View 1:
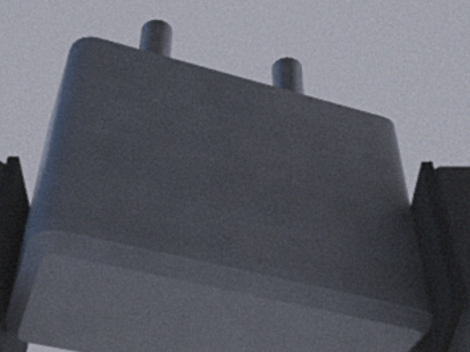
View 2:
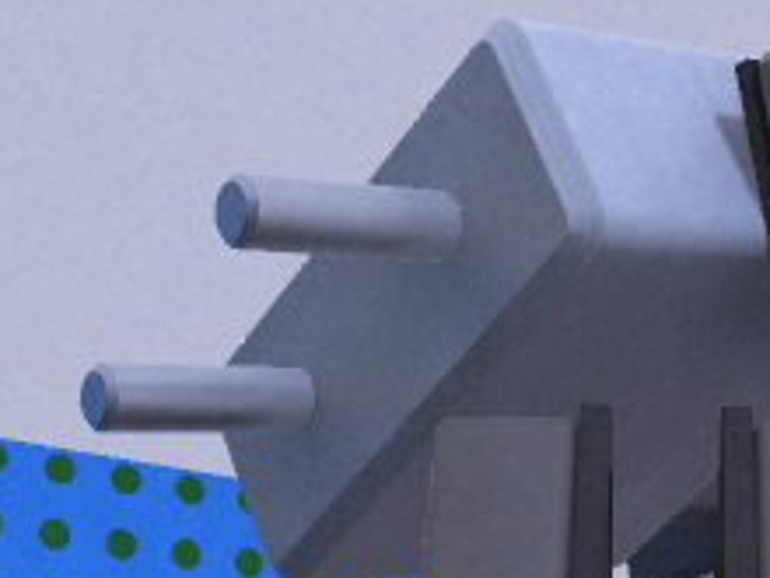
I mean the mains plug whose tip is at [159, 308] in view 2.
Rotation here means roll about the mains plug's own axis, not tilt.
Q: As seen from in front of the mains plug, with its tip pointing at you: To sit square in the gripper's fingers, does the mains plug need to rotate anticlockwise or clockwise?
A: Clockwise
